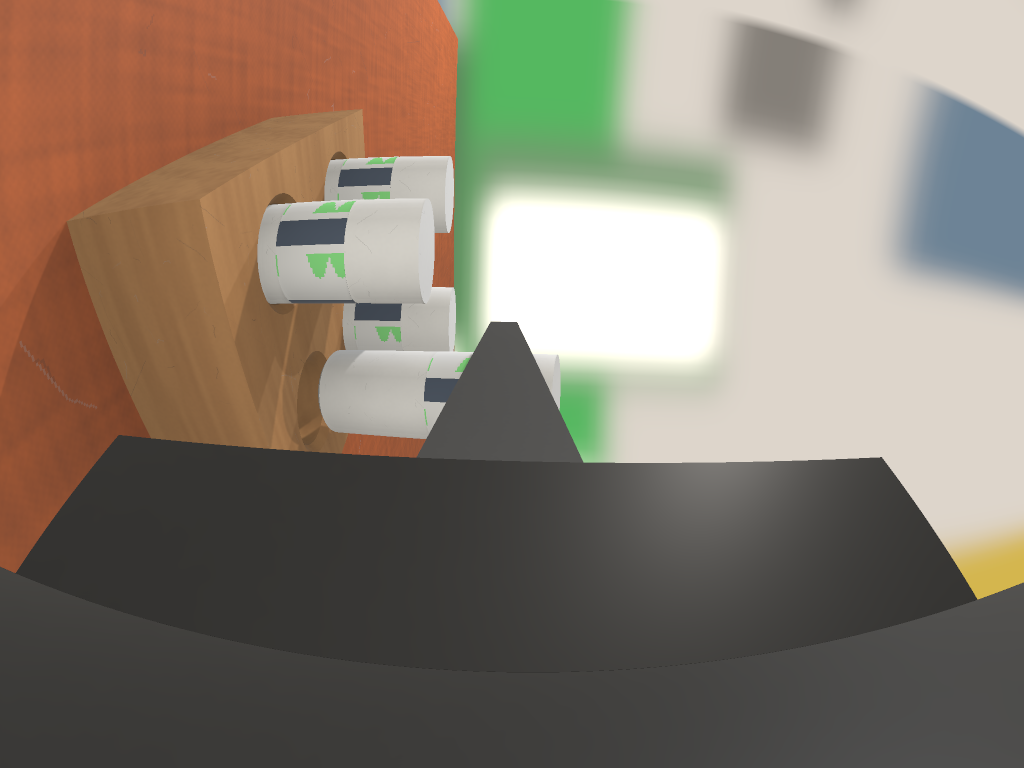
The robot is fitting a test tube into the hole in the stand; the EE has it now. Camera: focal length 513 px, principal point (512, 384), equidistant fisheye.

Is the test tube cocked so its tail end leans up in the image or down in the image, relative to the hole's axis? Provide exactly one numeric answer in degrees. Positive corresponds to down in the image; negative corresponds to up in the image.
1
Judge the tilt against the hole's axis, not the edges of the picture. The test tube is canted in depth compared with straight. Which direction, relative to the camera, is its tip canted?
Away from the camera
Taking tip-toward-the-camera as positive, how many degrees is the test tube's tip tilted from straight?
-11 degrees
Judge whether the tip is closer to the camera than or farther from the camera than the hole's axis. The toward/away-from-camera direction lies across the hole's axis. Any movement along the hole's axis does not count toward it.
farther
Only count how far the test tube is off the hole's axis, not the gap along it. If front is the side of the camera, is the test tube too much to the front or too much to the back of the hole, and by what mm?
Too much to the back, 4.3 mm.
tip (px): (337, 390)
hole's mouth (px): (316, 402)
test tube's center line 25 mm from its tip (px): (425, 395)
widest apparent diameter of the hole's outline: 86 px
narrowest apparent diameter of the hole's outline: 30 px
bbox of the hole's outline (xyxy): [300, 358, 330, 445]
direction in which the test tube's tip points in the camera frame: [-0.98, -0.04, 0.18]
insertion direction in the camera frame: [-1.00, -0.03, -0.02]
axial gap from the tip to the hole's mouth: 4.2 mm
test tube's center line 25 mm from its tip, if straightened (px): (430, 394)
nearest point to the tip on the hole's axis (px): (331, 402)
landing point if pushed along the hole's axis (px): (322, 390)
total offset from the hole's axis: 5.3 mm
